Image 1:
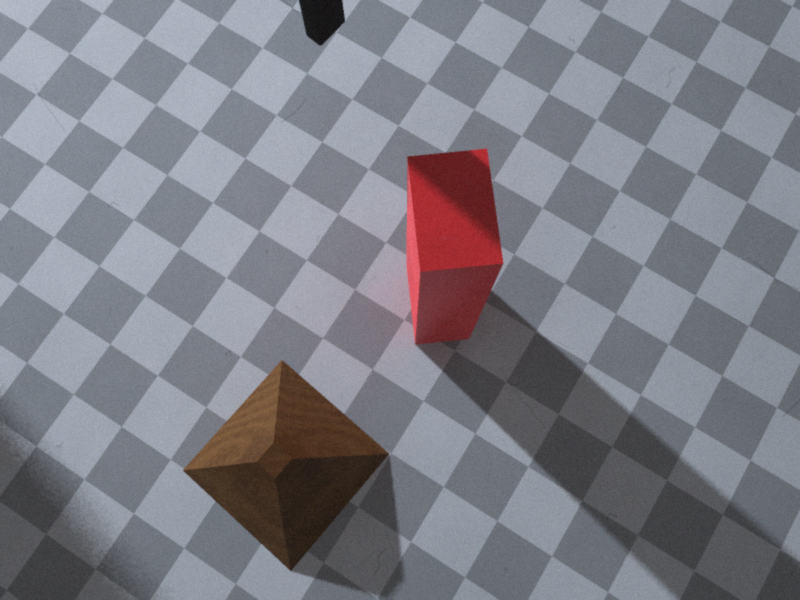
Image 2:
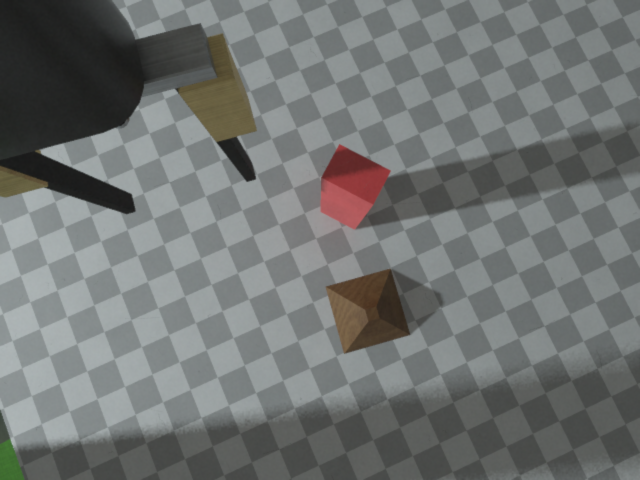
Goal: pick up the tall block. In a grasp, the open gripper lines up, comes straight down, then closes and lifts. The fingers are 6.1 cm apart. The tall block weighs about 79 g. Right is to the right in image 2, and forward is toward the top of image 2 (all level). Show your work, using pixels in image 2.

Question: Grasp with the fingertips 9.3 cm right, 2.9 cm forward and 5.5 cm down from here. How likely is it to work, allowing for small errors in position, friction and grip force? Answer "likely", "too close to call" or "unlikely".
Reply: Open fingertips: [309, 177] and [393, 155]
Their height above the table: 7.2 cm
Way in: clear.
The fingers overlap it by 4.1 cm from their tips.
They only catch its edge, so the first finger pushes it aside.
Answer: unlikely
